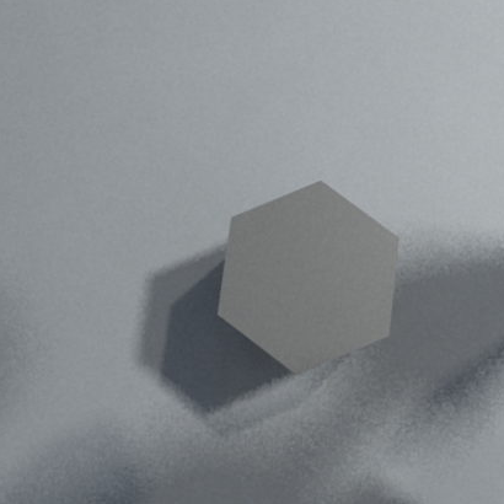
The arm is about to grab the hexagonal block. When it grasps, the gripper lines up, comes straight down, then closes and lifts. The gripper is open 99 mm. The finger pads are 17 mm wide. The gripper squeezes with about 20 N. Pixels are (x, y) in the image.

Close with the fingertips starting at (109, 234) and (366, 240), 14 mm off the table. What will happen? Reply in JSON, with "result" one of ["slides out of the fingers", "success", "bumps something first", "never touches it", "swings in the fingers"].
{"result": "bumps something first"}
